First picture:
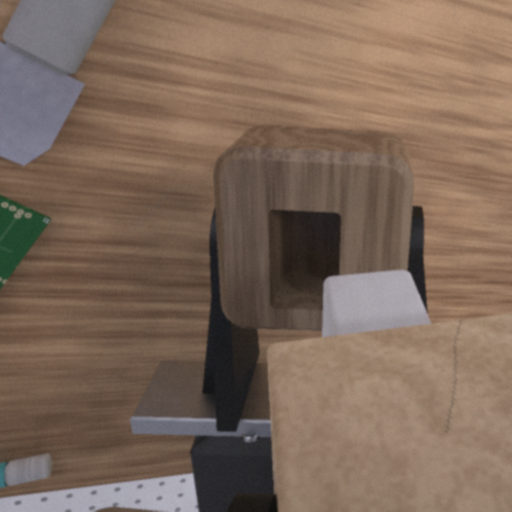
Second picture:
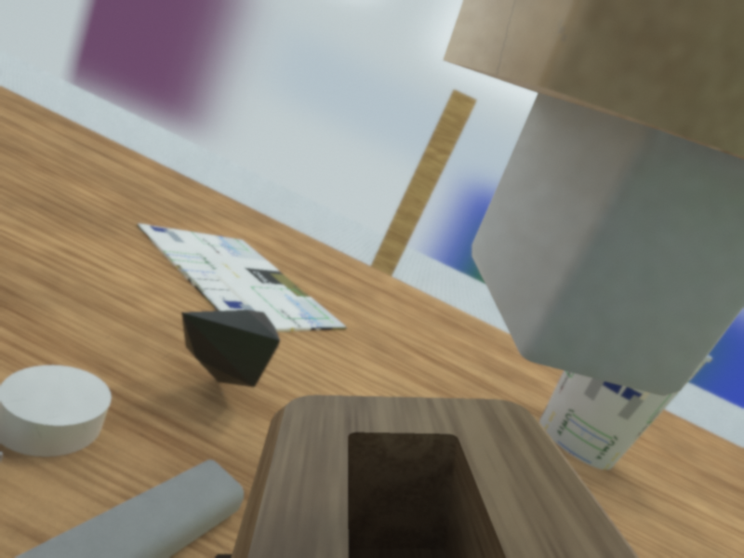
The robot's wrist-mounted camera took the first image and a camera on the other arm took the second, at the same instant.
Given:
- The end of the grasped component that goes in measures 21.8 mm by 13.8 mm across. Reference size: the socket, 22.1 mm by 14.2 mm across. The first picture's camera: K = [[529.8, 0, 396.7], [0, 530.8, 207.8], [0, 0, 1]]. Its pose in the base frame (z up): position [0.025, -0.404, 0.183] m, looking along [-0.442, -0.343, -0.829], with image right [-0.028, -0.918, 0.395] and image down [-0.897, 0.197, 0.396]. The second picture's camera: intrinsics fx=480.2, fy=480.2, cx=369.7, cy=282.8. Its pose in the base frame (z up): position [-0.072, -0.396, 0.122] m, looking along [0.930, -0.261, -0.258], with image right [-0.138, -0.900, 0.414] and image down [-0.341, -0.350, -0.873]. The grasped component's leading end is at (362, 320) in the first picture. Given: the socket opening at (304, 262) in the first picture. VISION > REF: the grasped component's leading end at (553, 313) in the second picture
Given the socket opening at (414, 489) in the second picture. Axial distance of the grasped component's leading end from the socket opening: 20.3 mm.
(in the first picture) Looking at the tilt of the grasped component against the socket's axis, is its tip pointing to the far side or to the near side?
near side
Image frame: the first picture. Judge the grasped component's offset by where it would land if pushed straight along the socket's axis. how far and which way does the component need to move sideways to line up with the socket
12.2 mm left
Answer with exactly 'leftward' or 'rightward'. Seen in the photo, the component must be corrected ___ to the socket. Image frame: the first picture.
leftward
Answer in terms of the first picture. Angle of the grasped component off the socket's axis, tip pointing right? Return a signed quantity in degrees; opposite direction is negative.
-15
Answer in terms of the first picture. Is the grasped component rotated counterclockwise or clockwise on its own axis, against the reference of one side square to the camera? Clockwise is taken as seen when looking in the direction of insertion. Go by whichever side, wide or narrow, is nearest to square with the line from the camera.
clockwise
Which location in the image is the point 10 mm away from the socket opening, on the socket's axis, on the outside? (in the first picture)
(297, 286)
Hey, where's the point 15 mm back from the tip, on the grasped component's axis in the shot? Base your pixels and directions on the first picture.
(383, 394)
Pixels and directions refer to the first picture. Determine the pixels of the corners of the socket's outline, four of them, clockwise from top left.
(268, 209), (341, 212), (338, 310), (270, 308)
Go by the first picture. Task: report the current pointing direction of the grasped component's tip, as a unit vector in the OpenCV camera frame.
[-0.25, -0.55, 0.79]
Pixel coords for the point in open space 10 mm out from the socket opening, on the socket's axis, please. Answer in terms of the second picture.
(421, 405)
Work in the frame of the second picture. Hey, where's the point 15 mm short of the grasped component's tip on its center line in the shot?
(634, 166)
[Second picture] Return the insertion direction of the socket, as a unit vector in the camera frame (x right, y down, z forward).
[-0.05, 0.97, 0.25]
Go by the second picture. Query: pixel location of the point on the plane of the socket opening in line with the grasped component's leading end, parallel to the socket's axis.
(526, 491)
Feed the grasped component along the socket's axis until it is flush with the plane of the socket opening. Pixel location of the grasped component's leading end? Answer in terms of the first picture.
(365, 265)
